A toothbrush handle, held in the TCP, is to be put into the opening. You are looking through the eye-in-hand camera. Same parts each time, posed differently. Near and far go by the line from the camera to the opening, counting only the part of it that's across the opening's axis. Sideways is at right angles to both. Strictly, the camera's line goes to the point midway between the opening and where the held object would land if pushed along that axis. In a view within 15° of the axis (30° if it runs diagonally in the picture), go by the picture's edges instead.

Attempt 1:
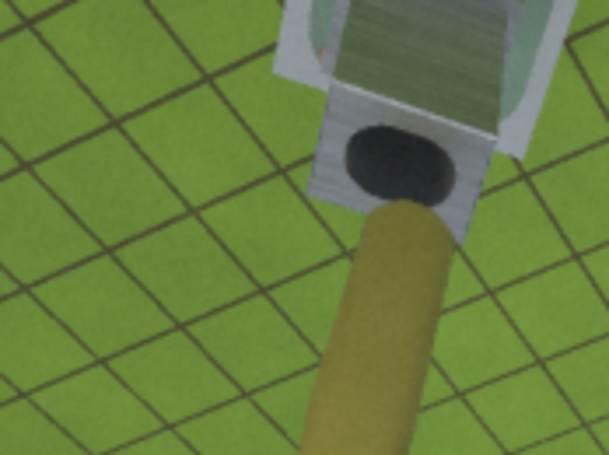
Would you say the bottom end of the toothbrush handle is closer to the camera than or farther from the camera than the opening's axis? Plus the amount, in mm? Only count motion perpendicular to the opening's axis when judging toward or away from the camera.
Farther, 1 mm
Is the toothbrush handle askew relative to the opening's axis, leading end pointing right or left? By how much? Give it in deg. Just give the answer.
Right, 4°
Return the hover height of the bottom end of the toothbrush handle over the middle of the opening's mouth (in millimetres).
10 mm

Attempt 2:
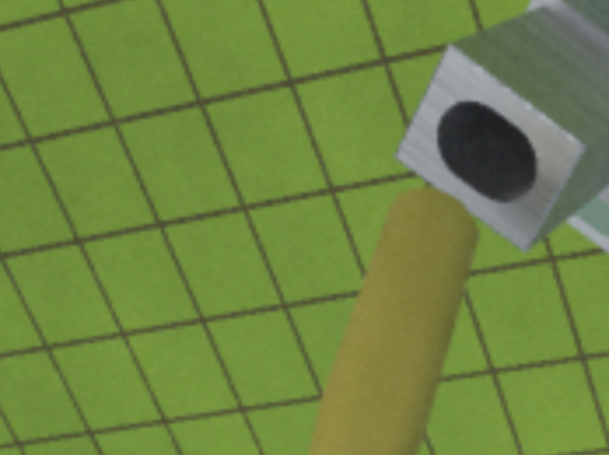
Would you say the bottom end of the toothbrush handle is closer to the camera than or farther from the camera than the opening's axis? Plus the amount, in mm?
Farther, 4 mm
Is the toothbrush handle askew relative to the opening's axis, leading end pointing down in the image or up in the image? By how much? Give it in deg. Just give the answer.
Up, 21°
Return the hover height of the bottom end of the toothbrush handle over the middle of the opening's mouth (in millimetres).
11 mm

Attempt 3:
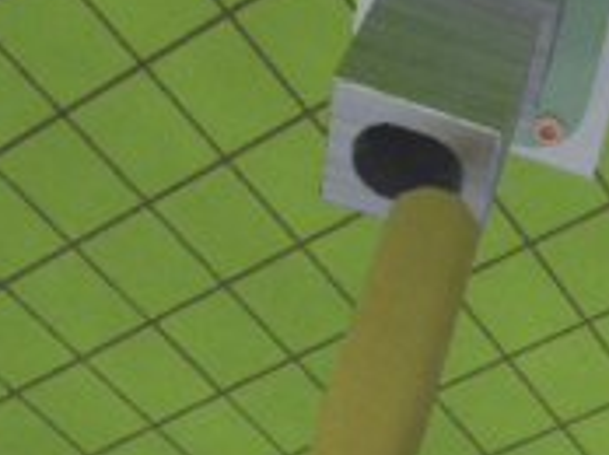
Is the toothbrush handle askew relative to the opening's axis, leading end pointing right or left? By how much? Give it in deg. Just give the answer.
Left, 2°
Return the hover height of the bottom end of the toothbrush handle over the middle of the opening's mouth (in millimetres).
6 mm

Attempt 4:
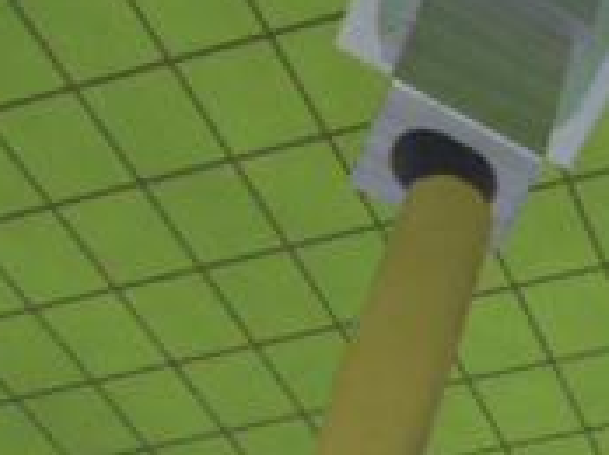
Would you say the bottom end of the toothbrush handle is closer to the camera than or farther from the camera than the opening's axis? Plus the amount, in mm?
Closer, 5 mm
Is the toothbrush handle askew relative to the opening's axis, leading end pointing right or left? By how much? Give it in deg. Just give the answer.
Right, 1°
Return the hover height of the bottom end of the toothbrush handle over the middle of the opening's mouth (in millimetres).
10 mm

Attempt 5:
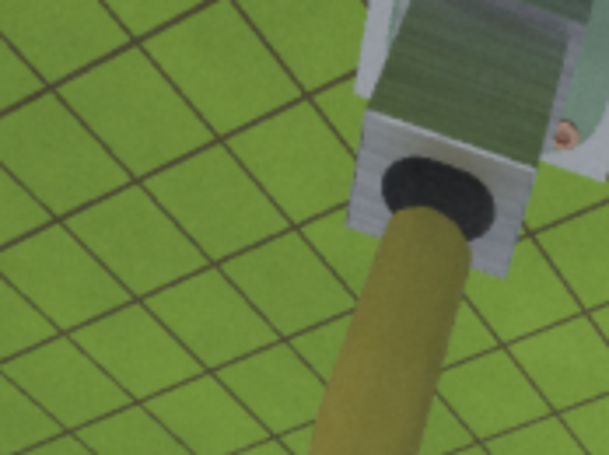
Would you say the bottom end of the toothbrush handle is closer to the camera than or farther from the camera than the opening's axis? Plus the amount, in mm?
Farther, 4 mm
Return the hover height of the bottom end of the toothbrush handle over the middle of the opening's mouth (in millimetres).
0 mm

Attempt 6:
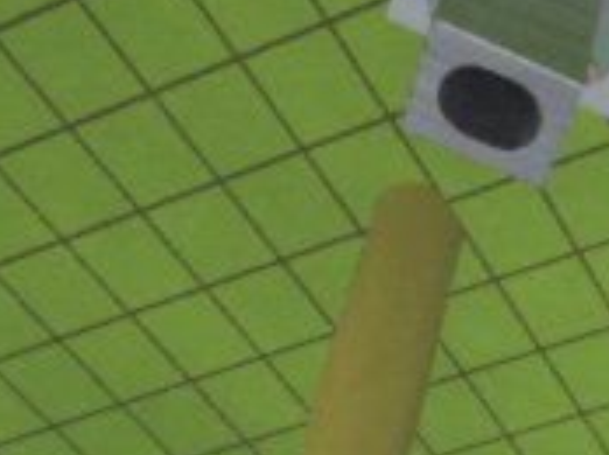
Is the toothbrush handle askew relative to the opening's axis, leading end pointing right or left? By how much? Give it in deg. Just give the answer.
Left, 1°
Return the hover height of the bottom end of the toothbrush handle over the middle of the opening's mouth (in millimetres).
24 mm

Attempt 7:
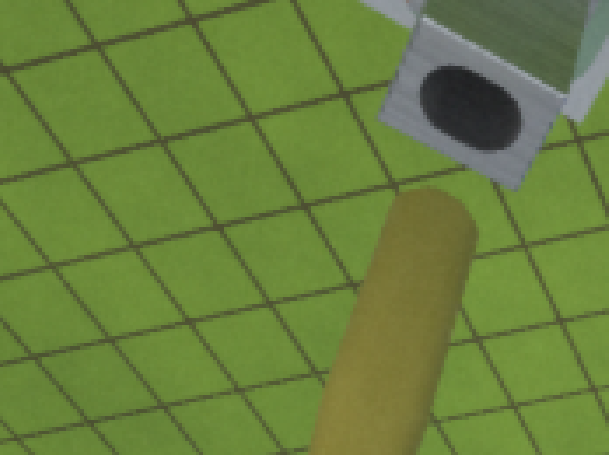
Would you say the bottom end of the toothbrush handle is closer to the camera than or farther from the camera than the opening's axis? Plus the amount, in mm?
0 mm
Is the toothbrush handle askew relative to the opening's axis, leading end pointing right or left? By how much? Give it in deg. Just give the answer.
0°
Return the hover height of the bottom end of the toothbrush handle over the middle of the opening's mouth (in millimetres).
24 mm

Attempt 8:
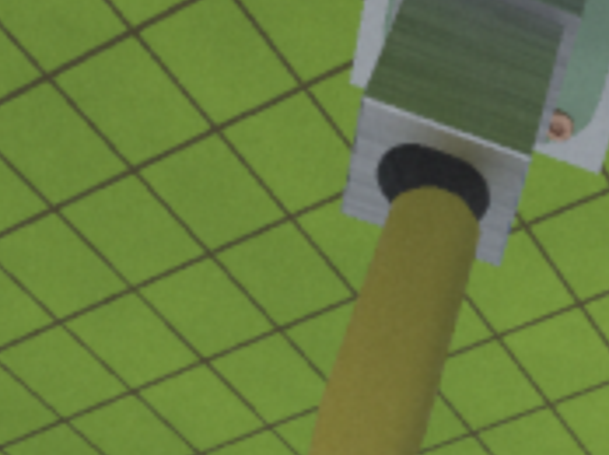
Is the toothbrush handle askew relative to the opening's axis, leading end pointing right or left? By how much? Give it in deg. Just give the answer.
0°
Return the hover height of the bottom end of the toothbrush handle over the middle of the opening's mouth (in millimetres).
3 mm
